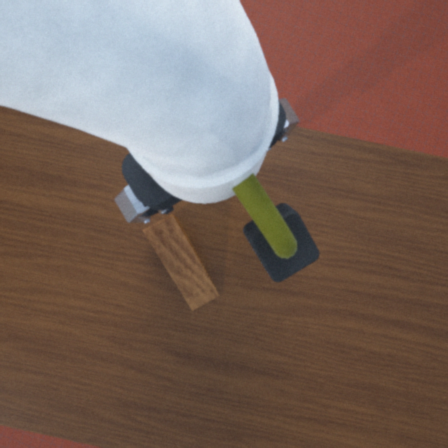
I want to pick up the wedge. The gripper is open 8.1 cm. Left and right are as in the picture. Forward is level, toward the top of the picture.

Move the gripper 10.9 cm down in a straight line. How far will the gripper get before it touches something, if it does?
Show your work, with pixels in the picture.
Path of the gripper's tip: [210, 175] to [213, 191]
Height above the table: 8.8 cm to -2.0 cm
After 4.2 cm, a finger hits the wedge at [172, 213].
Answer: About 4.2 cm
